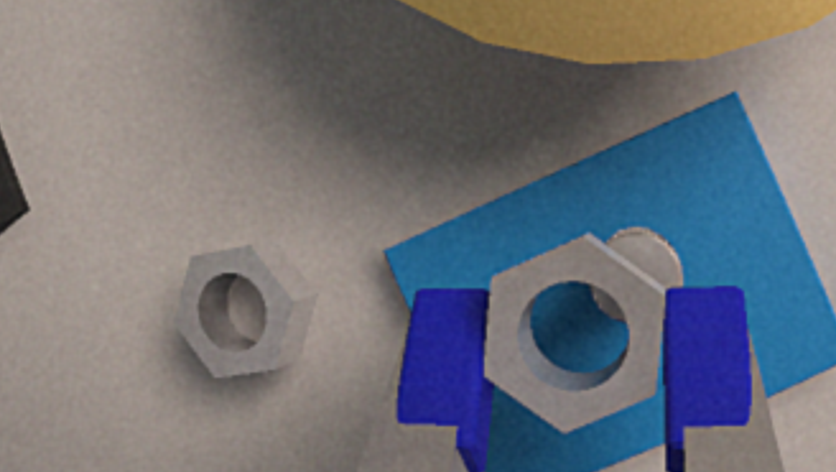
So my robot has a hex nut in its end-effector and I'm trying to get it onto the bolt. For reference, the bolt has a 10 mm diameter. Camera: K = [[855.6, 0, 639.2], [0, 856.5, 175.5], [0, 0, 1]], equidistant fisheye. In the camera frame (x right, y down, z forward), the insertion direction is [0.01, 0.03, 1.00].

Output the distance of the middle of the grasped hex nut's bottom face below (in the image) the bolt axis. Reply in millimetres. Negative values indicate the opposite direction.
4
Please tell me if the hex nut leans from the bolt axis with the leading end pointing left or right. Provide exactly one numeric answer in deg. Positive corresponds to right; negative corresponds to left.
0
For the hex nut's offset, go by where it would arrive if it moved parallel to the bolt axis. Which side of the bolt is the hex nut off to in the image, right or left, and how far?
Left, 6 mm
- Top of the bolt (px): (635, 278)
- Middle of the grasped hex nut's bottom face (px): (580, 323)
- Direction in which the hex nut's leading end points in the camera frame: [0.01, 0.03, 1.00]
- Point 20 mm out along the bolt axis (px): (631, 301)
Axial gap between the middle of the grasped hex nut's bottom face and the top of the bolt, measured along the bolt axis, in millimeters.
Unclear from nearly end-on: about 0 to 5 mm. A look from the side would settle it.
